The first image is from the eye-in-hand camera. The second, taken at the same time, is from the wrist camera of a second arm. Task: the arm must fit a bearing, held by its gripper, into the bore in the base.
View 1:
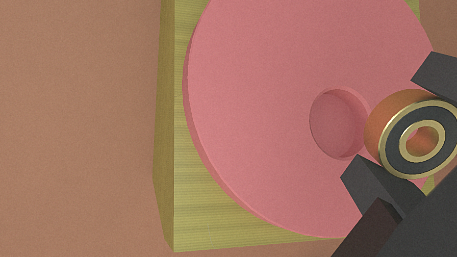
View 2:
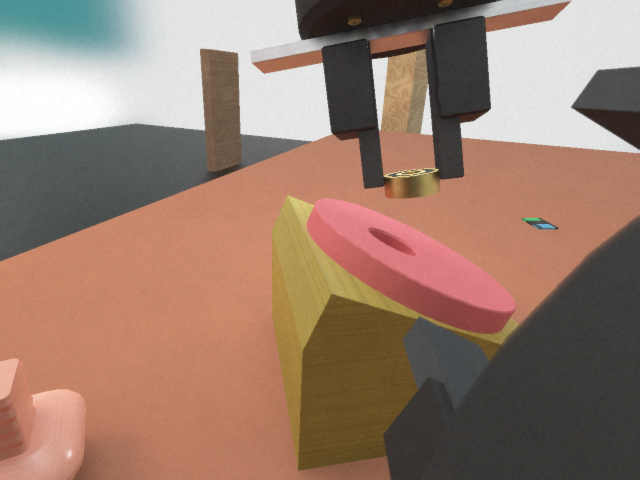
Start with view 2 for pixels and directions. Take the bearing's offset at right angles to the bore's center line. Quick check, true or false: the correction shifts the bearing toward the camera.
False
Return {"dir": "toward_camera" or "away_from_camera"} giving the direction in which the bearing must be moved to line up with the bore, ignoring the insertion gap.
{"dir": "away_from_camera"}
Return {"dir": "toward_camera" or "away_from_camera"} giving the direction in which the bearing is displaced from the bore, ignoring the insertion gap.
{"dir": "toward_camera"}
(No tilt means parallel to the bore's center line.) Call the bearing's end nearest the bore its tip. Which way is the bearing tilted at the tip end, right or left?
Right
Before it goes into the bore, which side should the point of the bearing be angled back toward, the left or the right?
It should be angled back toward the left.
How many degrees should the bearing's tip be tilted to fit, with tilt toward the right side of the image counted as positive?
-32°
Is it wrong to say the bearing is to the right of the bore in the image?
Yes
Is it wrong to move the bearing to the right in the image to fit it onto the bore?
No
